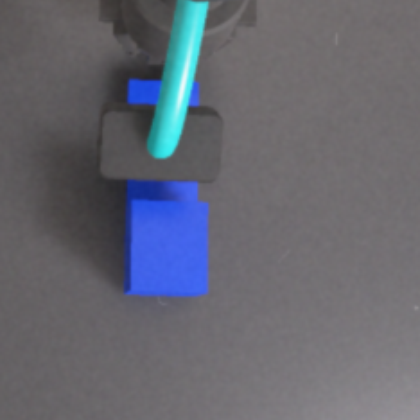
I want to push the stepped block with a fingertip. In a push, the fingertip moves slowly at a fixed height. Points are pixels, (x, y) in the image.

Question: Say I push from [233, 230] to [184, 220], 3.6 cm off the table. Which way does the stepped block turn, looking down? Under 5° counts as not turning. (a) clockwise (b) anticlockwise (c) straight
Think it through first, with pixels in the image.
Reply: In the image, it goes mostly left.
The center of mass is at [163, 219]. Projected to the push's height, it's at [166, 216].
The push's line passes through the center of mass.
Pushing left, through the center of mass, slides it with almost no turn.
Answer: c
